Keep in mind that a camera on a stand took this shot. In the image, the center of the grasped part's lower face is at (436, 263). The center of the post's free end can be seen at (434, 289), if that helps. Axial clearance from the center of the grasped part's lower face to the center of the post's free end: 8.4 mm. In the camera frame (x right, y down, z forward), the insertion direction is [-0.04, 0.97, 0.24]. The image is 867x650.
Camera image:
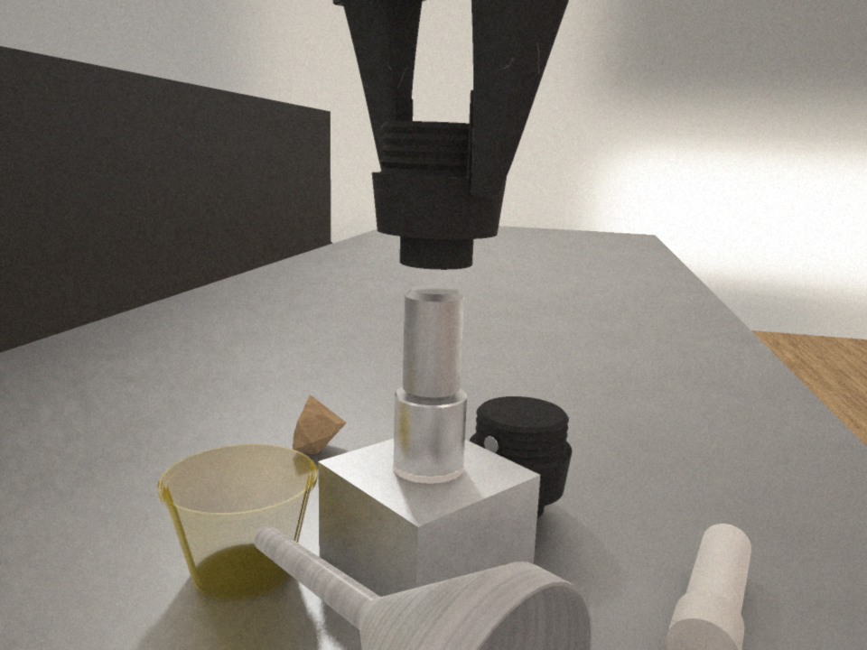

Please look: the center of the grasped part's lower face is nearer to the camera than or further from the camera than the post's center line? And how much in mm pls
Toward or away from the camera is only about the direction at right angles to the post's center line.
0 mm

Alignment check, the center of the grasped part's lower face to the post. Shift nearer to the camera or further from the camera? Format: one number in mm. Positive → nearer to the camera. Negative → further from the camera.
0

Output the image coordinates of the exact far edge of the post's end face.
(434, 285)

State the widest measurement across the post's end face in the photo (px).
47

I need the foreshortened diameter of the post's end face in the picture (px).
9

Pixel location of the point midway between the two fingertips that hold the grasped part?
(436, 191)

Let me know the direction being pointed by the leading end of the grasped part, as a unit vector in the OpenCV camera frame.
[-0.04, 0.97, 0.24]

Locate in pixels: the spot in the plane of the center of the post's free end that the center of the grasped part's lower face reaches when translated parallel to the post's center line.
(435, 289)
